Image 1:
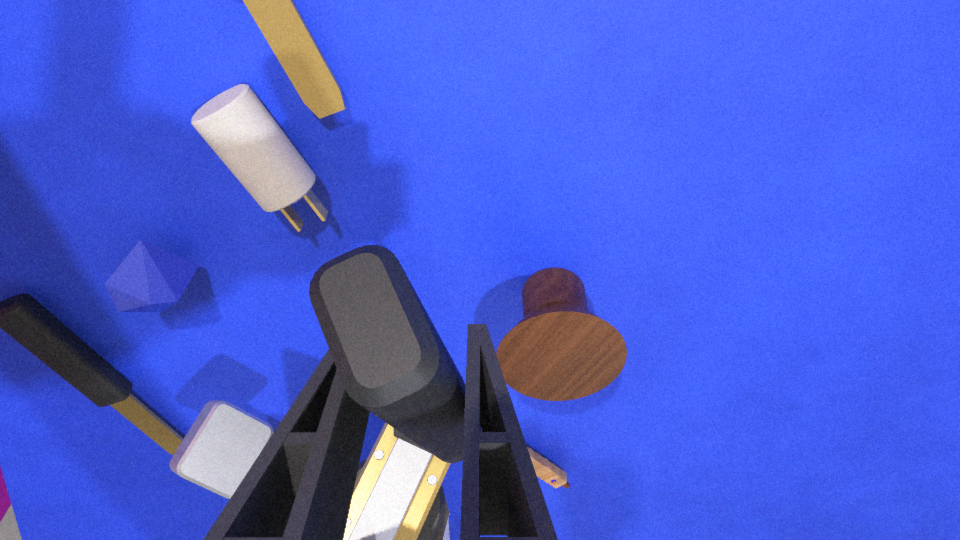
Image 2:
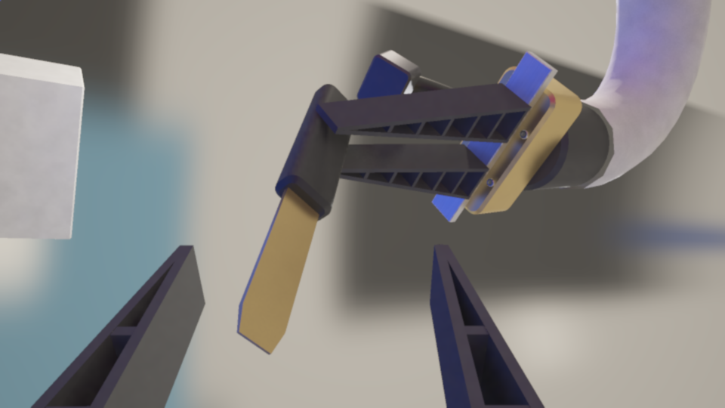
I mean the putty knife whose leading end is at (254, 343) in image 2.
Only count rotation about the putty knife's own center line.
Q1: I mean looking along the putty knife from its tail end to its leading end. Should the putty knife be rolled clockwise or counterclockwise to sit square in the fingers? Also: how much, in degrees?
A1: 25° clockwise
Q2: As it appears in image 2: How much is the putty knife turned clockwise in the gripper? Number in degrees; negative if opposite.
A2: +25
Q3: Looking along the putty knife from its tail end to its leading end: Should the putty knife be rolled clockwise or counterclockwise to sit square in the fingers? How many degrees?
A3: 25° clockwise
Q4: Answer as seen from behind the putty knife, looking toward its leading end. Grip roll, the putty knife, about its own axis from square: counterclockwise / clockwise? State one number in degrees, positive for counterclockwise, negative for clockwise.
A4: +25
